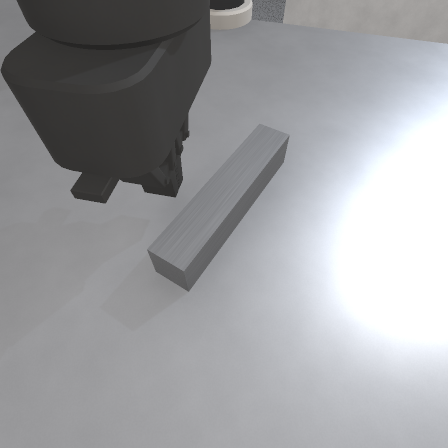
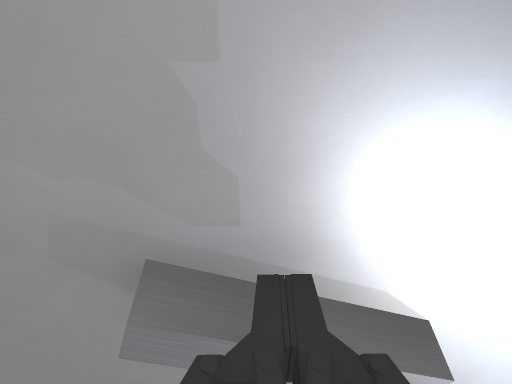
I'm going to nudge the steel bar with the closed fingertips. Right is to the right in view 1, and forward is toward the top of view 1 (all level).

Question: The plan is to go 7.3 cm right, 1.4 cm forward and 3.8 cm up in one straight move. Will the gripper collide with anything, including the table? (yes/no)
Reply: no
